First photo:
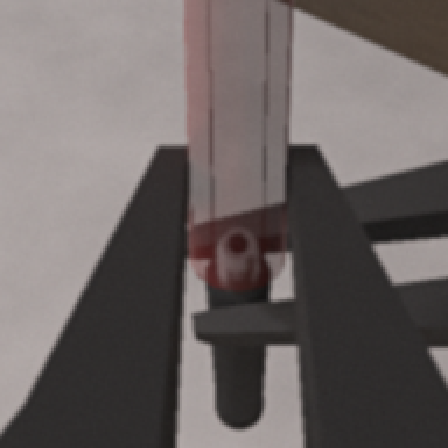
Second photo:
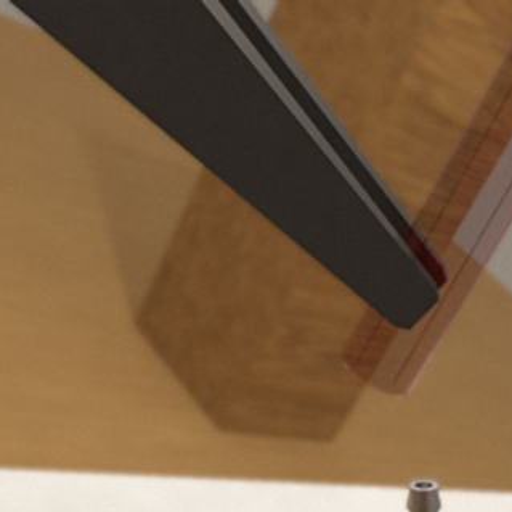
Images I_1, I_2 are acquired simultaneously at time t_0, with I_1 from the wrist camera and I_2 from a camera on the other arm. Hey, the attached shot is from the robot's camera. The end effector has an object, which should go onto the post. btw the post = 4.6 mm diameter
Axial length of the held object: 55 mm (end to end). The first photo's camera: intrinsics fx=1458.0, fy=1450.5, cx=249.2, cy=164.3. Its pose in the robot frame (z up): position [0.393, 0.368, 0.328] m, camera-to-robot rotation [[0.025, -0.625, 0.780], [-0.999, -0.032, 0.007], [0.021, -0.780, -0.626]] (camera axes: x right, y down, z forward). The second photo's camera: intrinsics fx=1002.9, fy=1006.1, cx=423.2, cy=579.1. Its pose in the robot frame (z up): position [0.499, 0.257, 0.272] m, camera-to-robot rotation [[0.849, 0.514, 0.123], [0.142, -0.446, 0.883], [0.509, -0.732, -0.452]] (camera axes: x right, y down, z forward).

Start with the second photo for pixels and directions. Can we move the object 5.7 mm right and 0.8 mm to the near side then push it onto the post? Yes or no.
No. Tilt the object's rear end 30° left and 5° to the far side, pivoting on its leading end. Then make that move, and slide it straight on.
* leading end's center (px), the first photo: (237, 260)
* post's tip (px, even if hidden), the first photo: (238, 243)
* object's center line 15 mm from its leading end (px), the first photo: (238, 137)
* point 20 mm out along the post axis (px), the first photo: (237, 180)
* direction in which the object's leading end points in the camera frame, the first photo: [-0.01, 0.78, 0.63]
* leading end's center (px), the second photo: (374, 375)
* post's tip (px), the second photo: (423, 485)
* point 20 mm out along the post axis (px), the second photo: (423, 318)
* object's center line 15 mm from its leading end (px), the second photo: (440, 261)
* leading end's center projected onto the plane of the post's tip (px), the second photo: (376, 483)
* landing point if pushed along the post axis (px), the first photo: (238, 296)
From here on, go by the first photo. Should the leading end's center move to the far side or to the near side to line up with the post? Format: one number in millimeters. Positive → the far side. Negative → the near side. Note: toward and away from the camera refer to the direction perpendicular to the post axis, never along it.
5.8
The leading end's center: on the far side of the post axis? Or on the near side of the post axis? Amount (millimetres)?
5.8 mm to the near side
